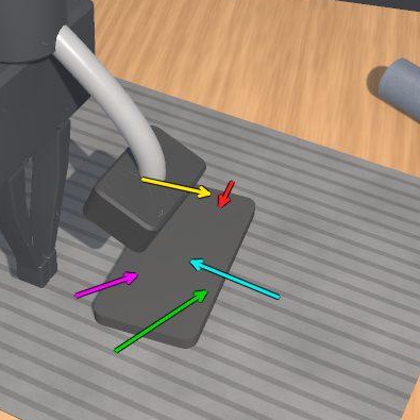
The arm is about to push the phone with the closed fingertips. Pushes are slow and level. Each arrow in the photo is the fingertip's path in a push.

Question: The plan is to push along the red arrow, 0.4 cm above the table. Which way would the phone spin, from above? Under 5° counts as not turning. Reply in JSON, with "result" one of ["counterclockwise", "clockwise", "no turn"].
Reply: {"result": "no turn"}
